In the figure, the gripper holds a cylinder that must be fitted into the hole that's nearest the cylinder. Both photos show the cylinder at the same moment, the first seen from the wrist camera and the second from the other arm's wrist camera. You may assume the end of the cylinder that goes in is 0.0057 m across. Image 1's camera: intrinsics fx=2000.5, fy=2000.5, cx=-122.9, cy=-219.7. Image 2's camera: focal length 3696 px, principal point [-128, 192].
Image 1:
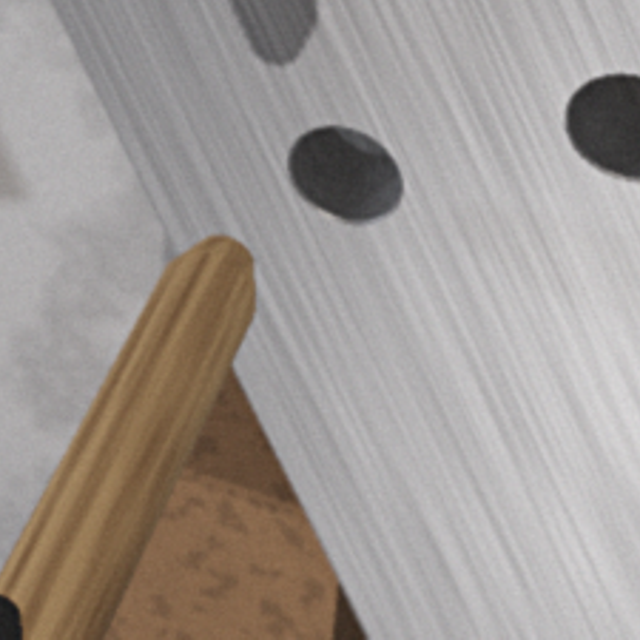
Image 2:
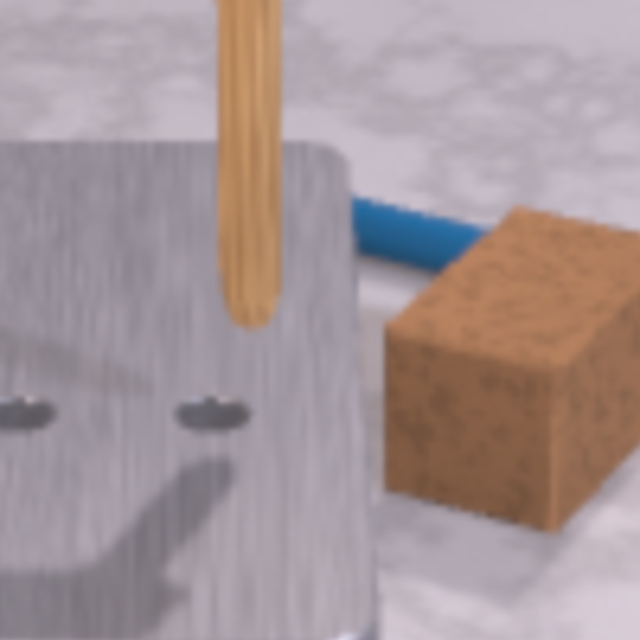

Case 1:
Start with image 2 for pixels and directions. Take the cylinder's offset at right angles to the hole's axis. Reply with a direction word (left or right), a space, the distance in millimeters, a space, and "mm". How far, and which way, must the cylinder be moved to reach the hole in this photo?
left 3.7 mm
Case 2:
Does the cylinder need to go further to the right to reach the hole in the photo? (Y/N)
N
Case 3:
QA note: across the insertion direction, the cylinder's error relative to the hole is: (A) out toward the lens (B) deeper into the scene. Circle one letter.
A
